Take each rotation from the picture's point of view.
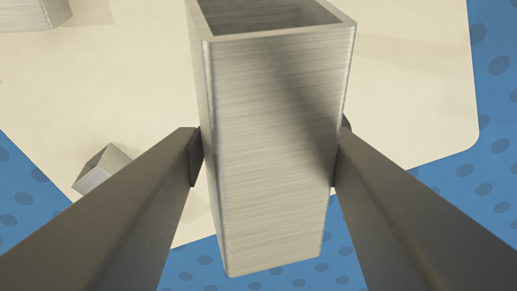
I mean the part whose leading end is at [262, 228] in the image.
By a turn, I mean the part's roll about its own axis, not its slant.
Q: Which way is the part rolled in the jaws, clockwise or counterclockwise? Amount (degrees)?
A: 15.8° counterclockwise
